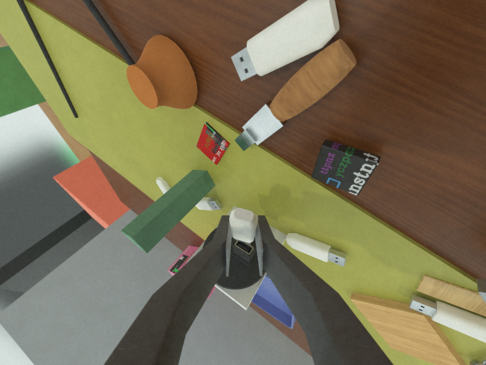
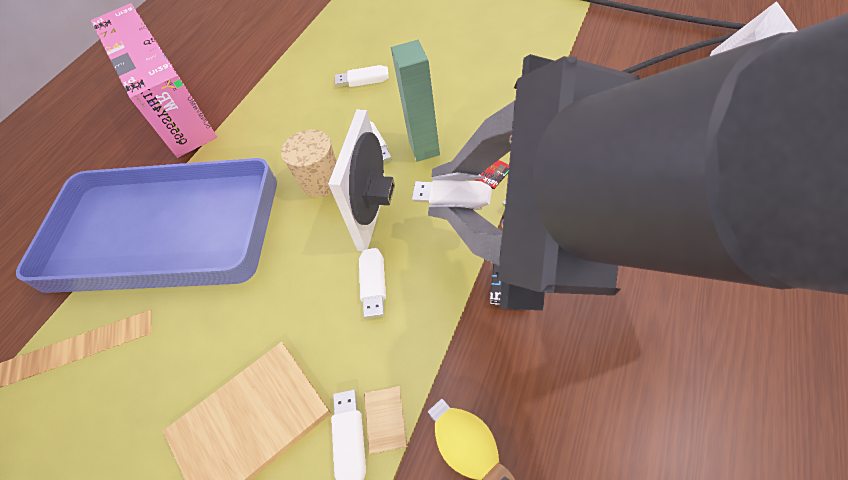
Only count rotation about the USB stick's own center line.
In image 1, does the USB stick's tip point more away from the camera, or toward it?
away
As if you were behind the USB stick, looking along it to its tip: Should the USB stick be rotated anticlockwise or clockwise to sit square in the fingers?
anticlockwise
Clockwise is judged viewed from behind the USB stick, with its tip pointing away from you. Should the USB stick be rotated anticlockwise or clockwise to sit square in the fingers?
anticlockwise
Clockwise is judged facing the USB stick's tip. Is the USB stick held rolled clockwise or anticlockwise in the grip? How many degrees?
17 degrees anticlockwise
